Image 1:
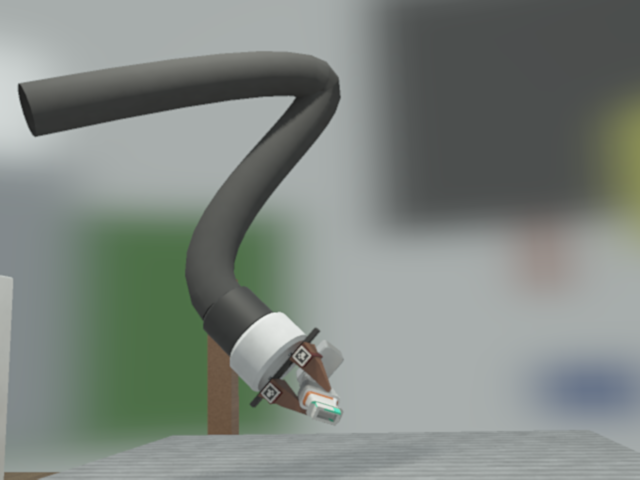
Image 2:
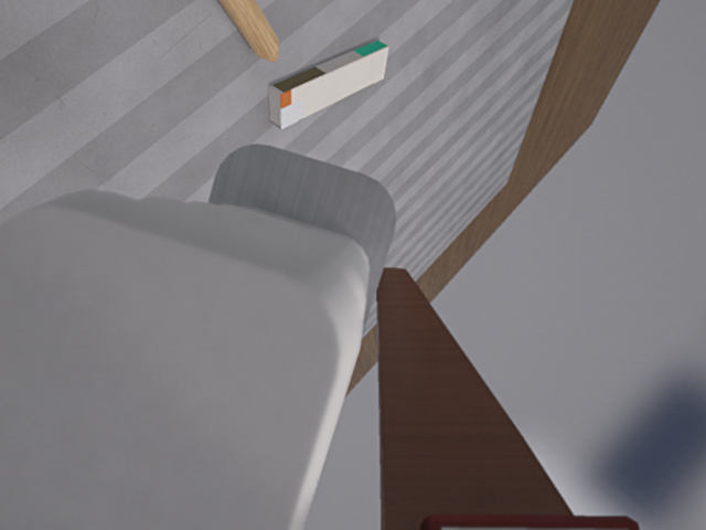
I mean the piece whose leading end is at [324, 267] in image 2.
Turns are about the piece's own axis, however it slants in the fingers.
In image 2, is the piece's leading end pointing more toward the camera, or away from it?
Away
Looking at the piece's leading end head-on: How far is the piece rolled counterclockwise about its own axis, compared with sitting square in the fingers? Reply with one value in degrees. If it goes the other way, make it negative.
+18
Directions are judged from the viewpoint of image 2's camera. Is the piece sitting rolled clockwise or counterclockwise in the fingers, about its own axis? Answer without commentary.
Clockwise
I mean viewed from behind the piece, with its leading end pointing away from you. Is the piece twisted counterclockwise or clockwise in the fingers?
Clockwise
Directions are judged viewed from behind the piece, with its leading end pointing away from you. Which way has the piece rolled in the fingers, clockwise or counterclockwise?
Clockwise
